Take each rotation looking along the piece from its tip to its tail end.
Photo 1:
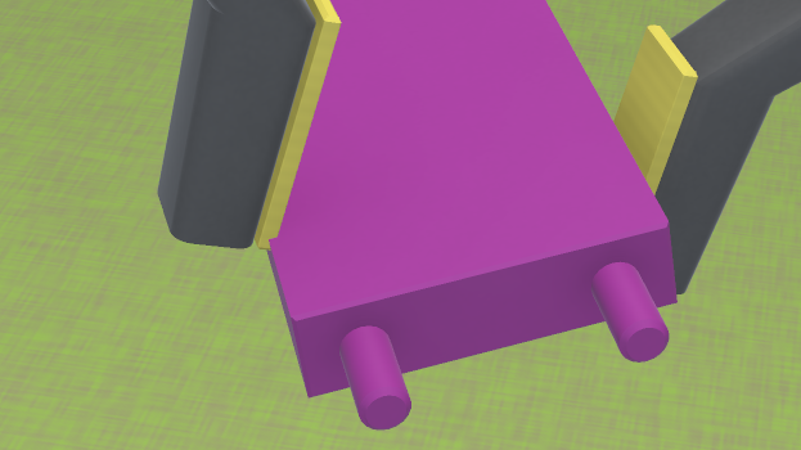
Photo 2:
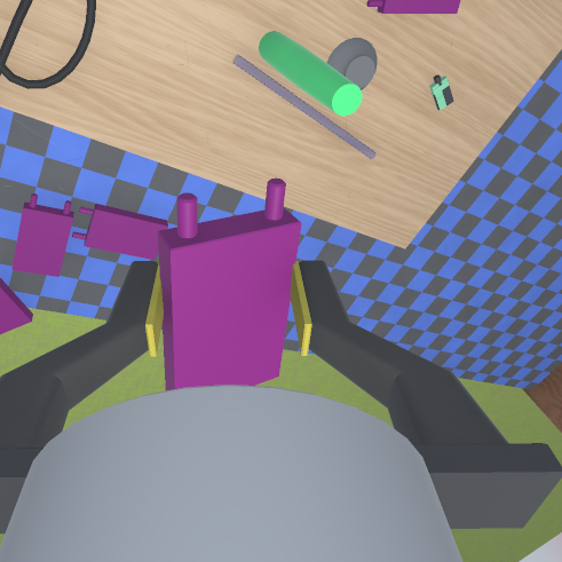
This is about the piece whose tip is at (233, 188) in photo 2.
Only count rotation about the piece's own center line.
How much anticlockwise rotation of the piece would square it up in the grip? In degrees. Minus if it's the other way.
-25.2
